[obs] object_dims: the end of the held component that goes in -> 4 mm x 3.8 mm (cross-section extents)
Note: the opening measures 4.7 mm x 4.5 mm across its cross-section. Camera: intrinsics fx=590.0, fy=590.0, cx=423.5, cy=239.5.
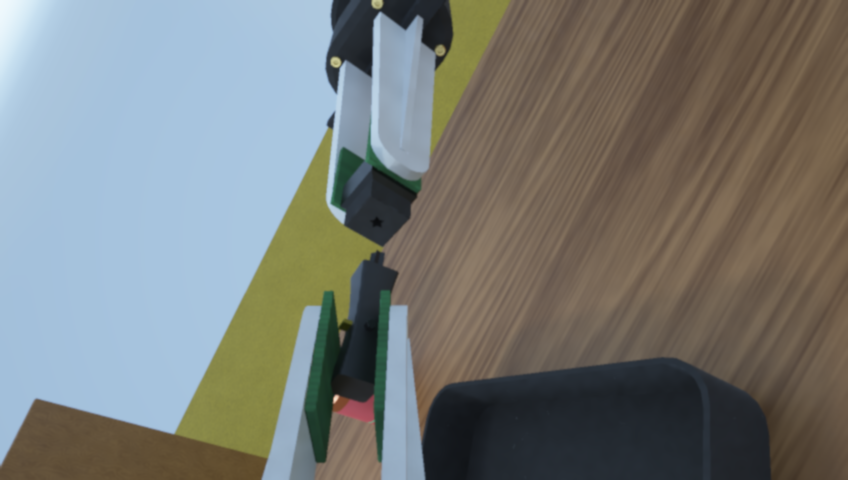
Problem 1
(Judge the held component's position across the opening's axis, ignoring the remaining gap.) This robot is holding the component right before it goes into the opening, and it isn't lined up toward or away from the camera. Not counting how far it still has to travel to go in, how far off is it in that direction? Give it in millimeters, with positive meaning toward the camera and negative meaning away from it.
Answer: +4.2 mm
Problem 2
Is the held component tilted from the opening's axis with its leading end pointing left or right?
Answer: right
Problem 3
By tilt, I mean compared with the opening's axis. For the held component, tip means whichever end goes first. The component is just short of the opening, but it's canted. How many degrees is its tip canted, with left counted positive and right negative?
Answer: -5.4°
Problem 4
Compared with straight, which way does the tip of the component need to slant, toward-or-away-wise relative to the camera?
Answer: Away from the camera
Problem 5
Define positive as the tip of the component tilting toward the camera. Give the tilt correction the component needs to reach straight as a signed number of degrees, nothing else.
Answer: -10.0
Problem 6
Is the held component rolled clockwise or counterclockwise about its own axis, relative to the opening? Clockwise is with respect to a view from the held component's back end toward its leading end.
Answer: counterclockwise
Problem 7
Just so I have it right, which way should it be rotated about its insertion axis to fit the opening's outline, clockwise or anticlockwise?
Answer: Clockwise
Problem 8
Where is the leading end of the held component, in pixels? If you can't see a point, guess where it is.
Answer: [378, 254]
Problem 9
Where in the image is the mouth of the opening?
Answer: [376, 222]
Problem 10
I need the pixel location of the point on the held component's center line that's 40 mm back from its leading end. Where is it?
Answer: [352, 386]
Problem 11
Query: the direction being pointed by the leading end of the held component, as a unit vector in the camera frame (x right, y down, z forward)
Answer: [0.10, -0.75, 0.65]
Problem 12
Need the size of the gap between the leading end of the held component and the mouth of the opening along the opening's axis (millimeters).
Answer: 19.3 mm
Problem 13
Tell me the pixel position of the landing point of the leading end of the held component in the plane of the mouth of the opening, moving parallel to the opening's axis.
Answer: [381, 211]
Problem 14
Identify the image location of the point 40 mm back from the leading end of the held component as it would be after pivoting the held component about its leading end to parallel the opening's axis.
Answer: [370, 371]
